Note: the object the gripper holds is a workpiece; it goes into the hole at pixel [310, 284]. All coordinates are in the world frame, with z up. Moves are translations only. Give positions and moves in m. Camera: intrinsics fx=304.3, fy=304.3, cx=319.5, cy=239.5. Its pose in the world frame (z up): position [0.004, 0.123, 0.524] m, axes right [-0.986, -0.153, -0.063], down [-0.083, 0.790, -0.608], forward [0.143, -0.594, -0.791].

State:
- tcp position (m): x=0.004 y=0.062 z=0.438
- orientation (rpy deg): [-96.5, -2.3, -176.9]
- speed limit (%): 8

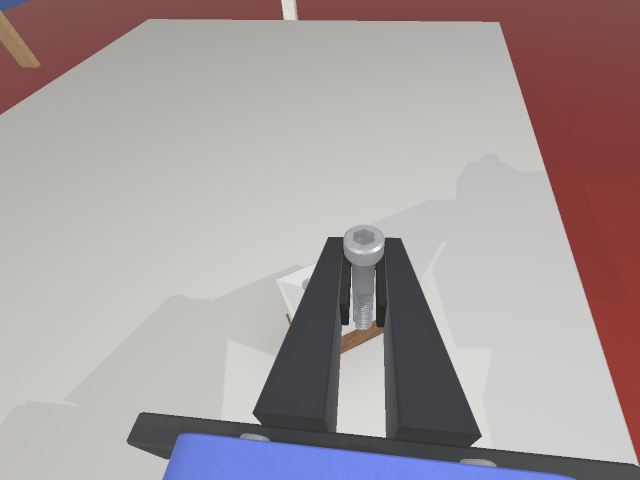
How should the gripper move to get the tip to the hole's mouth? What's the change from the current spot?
x=0.026 y=-0.017 z=-0.004
